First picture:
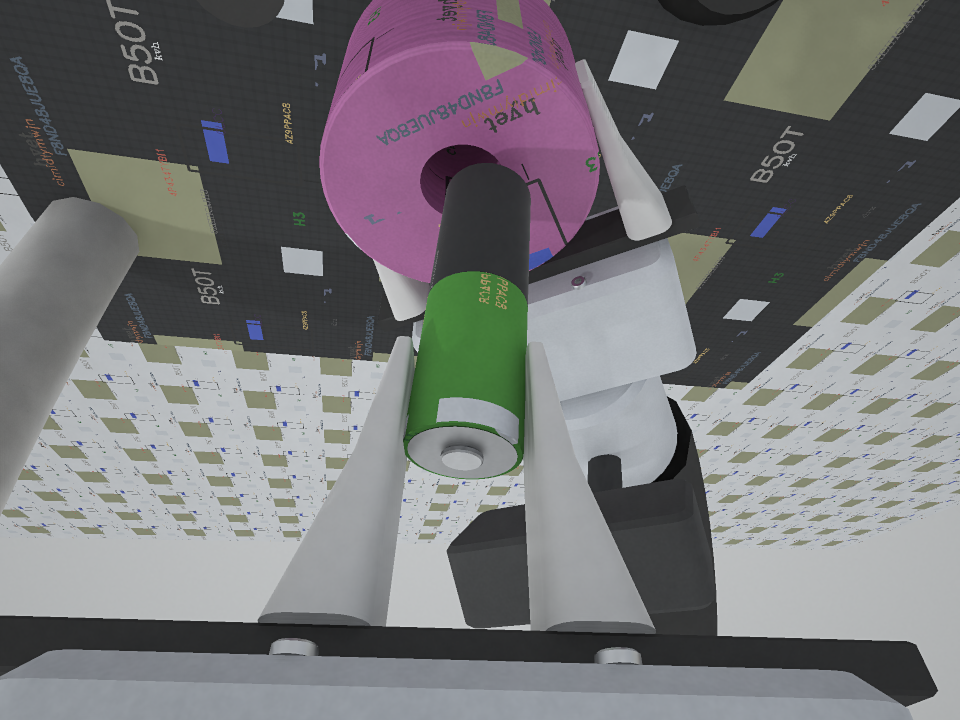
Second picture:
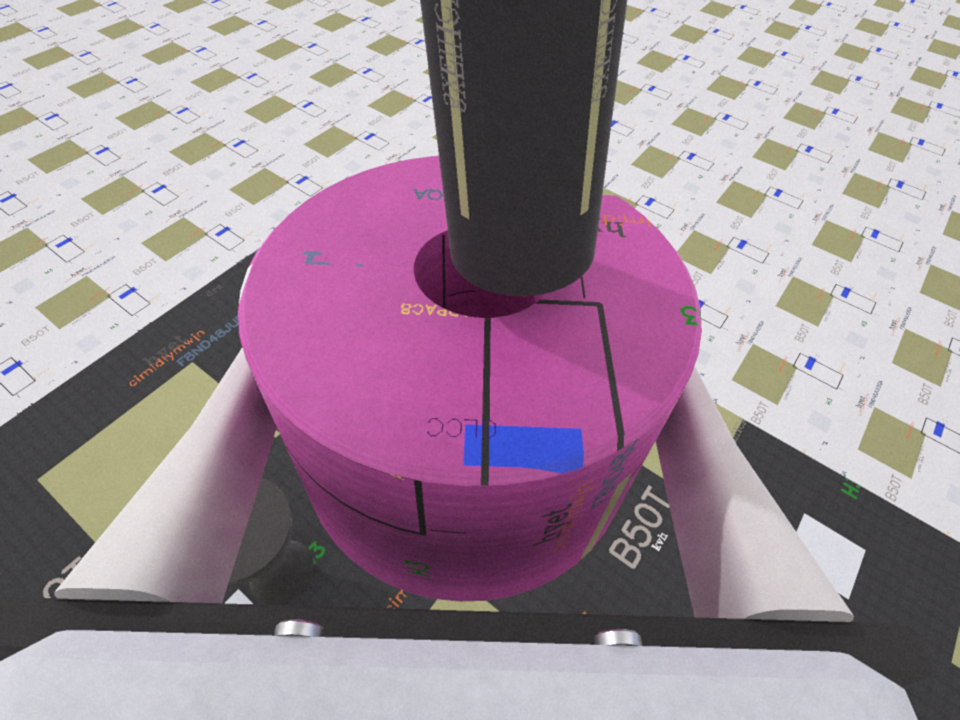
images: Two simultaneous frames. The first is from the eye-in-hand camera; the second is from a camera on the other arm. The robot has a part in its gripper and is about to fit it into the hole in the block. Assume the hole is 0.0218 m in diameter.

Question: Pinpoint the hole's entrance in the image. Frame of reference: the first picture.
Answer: (463, 183)
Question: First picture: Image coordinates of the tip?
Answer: (488, 199)
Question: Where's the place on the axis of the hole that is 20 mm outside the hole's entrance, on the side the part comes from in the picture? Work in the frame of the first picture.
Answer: (463, 235)
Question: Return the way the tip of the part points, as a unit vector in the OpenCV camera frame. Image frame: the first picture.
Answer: [0.07, -0.80, 0.60]
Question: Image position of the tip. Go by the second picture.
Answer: (522, 248)
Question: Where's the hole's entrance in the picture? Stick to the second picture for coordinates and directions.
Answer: (482, 267)
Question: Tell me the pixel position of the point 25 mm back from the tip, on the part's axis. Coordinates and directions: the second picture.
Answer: (522, 70)
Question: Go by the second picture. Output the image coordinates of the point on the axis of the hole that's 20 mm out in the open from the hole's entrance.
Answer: (489, 151)
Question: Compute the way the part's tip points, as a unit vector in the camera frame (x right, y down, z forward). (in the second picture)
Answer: [0.05, 0.65, 0.76]
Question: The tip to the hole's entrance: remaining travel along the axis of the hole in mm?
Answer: 6 mm
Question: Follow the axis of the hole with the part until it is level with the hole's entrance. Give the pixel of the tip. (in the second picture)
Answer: (518, 280)
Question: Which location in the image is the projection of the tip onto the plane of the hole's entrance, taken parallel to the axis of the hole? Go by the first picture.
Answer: (487, 184)
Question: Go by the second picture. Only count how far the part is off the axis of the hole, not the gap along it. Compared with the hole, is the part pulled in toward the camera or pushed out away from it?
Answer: Pulled in
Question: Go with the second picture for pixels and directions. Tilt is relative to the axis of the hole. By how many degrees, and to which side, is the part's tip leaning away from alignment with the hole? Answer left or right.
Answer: 5 degrees, right
